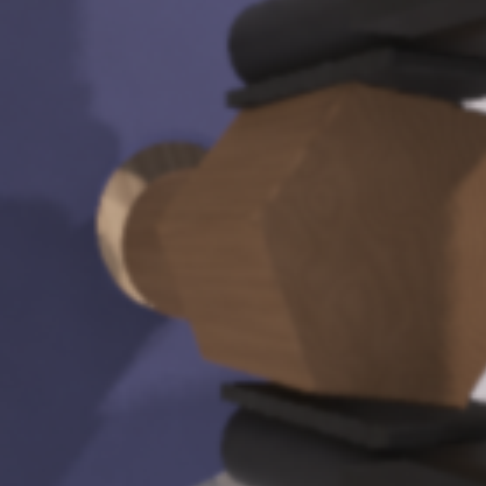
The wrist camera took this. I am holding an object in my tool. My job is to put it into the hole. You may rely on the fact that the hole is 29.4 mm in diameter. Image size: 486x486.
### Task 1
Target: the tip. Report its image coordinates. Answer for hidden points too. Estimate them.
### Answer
[186, 244]

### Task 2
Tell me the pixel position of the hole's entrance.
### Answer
[180, 226]

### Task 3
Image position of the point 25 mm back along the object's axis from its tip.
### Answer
[263, 245]

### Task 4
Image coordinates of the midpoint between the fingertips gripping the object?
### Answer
[296, 246]

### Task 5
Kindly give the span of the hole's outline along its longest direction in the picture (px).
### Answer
171

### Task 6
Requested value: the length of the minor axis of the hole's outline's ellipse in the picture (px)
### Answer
155

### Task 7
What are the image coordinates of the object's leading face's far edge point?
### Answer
[242, 243]

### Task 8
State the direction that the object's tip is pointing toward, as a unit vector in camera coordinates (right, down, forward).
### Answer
[-0.27, -0.01, 0.96]

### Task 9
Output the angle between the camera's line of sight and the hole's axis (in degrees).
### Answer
25.7

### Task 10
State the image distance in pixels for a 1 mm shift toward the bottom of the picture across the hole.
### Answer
5.9

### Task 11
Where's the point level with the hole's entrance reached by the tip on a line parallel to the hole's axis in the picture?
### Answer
[163, 244]

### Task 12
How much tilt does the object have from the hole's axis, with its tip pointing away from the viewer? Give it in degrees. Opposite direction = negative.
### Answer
+2.1

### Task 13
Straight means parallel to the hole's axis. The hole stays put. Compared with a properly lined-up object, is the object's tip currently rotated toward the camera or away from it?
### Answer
The tip is rotated 2.1° away from the camera.

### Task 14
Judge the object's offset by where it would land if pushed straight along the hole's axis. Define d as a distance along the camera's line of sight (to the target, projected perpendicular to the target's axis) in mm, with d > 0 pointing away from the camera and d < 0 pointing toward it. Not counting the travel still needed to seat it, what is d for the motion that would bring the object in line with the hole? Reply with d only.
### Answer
3.2

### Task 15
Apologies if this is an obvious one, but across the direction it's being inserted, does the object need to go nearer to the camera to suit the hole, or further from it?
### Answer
further

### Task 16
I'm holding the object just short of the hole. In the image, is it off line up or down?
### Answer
down

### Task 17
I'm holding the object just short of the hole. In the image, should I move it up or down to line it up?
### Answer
up

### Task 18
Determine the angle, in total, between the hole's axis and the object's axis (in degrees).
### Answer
2.1
